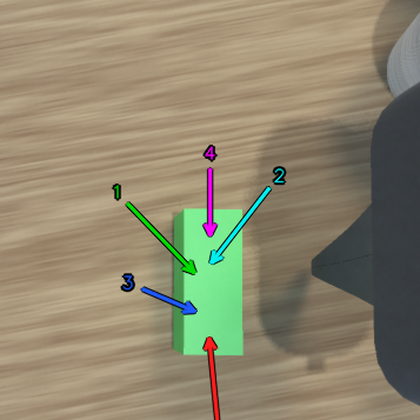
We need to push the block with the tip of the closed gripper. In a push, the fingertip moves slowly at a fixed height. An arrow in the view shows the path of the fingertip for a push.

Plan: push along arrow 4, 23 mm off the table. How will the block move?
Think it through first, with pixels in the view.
The push goes from (210, 169) to (210, 234).
In the view, it goes mostly down.
The center of mass is at (206, 282).
The push's line passes through the center of mass.
Pushing down, through the center of mass, slides it with almost no turn.
Answer: It slides along with almost no turn.
